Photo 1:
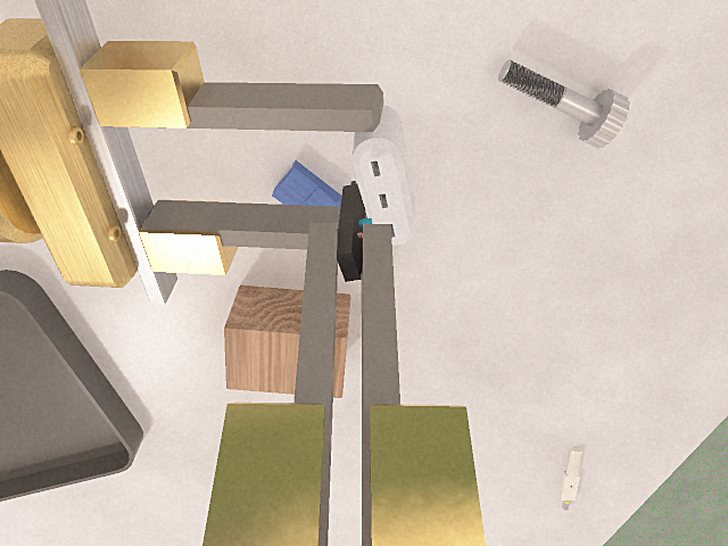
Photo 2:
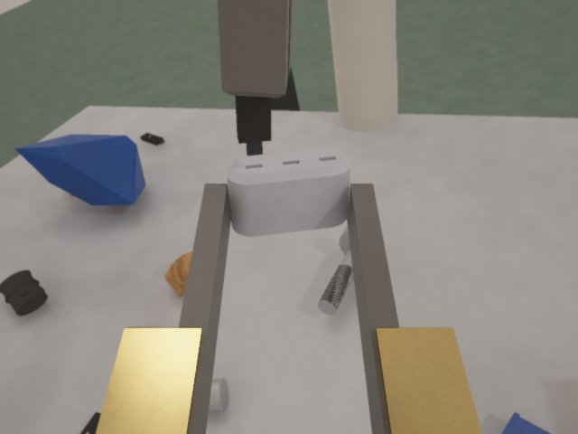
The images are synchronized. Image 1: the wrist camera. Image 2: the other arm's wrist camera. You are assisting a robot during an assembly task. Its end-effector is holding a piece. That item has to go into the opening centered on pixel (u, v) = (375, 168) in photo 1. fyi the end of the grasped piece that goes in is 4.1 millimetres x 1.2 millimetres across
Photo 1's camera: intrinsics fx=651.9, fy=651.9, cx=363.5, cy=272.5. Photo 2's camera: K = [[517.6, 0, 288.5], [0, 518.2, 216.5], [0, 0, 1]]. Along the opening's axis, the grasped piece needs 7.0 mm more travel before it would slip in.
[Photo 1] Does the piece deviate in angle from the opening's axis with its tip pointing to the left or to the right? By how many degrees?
Right, 1°

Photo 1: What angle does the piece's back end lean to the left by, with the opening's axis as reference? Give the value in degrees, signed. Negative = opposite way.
1

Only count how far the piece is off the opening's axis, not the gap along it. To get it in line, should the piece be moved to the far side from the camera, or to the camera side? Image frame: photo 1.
To the camera side, 1.3 mm.

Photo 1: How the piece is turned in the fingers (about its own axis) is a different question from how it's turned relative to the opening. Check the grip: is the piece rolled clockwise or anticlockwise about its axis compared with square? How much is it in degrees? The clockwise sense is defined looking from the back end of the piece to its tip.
Anticlockwise, 16°

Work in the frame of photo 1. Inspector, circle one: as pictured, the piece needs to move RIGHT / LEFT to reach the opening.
Right

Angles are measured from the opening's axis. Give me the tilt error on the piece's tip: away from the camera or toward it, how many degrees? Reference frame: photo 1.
Toward the camera, 2°

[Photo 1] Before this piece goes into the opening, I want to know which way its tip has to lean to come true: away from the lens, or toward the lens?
Away from the lens

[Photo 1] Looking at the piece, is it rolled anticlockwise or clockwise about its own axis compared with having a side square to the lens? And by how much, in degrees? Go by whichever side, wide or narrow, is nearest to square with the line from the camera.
Anticlockwise, 19°
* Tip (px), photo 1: (355, 187)
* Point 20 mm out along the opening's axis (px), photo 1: (374, 214)
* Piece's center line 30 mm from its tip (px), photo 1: (348, 267)
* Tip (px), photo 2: (254, 154)
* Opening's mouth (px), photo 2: (253, 166)
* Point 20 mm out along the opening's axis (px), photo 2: (249, 99)
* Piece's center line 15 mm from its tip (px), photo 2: (253, 101)
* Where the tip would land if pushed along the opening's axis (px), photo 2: (256, 176)
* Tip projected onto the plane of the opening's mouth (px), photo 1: (356, 172)

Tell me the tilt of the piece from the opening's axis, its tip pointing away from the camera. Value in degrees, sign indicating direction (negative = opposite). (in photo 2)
1
